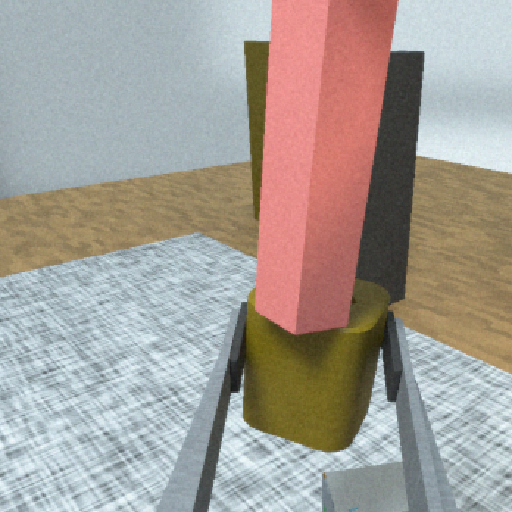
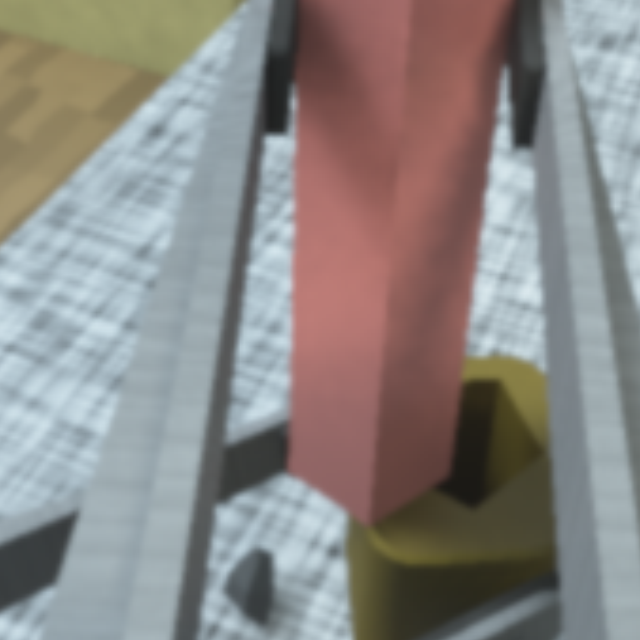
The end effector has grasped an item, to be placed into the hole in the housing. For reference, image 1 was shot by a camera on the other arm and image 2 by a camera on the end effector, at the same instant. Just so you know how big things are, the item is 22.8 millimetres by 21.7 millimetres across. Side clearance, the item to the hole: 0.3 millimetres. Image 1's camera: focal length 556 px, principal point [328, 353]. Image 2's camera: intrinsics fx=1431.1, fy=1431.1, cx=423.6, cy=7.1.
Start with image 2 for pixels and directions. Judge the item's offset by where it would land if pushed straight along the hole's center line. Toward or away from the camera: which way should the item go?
Away from the camera

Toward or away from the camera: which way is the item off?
Toward the camera

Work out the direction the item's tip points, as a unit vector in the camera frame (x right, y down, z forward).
[-0.07, 0.79, 0.61]

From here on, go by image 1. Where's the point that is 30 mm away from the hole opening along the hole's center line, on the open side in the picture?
[326, 179]

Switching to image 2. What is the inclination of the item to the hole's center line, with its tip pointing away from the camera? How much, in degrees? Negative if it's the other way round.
0

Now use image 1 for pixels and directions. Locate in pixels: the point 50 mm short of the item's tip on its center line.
[326, 95]

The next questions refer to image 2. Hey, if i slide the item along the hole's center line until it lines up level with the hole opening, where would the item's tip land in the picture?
[368, 456]

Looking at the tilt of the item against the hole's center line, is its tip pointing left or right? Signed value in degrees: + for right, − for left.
0

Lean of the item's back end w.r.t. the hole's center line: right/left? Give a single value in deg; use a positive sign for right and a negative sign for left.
0

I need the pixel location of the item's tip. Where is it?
[368, 455]

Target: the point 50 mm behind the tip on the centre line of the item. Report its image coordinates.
[387, 214]

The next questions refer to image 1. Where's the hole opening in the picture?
[313, 291]

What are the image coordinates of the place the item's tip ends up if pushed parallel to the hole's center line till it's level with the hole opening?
[302, 314]

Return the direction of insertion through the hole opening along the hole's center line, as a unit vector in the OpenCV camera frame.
[-0.12, 0.84, 0.53]

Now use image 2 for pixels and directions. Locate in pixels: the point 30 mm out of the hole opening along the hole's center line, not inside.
[479, 301]

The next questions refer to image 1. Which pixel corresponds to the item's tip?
[302, 313]

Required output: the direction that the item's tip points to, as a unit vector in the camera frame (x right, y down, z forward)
[-0.12, 0.84, 0.52]

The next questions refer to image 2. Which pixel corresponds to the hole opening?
[462, 436]

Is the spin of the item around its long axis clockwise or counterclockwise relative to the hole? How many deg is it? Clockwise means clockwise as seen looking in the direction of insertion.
clockwise, 5°

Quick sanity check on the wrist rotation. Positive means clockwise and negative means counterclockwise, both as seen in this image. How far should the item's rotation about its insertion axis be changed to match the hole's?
-5°
